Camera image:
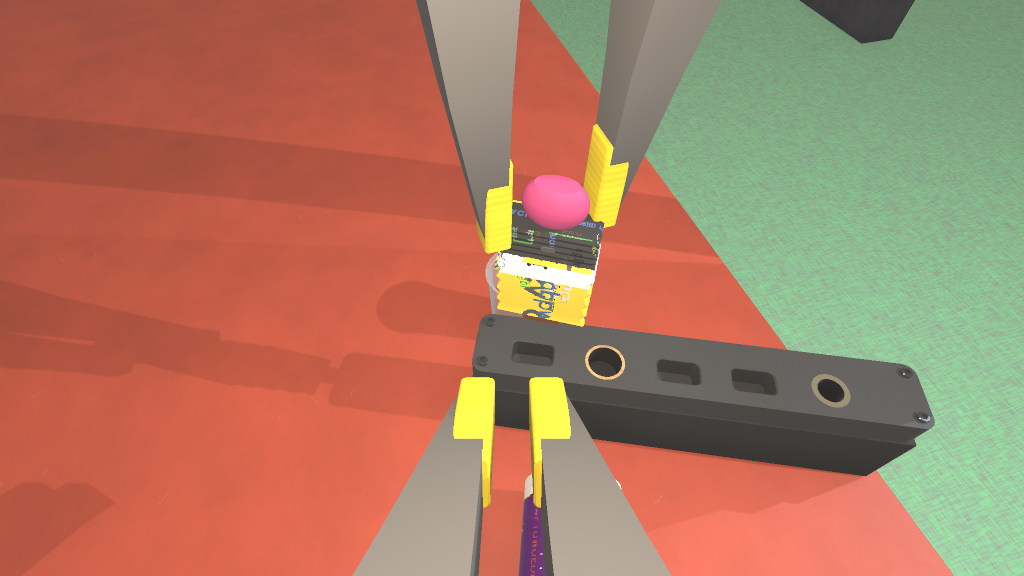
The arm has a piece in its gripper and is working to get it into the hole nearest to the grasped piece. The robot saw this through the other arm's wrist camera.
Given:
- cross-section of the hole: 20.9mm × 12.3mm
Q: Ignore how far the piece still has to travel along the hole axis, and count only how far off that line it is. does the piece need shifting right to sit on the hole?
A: no

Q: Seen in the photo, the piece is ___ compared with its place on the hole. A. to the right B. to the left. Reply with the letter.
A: A

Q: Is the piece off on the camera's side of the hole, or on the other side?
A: the other side

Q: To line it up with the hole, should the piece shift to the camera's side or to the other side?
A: the camera's side

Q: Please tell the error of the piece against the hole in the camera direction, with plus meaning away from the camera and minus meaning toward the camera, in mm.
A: +5 mm

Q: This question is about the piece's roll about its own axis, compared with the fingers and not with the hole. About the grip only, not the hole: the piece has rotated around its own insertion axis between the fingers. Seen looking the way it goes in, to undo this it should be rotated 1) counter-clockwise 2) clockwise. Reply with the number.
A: 1

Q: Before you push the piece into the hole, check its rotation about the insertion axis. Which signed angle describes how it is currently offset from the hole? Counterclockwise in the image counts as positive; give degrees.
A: -6°
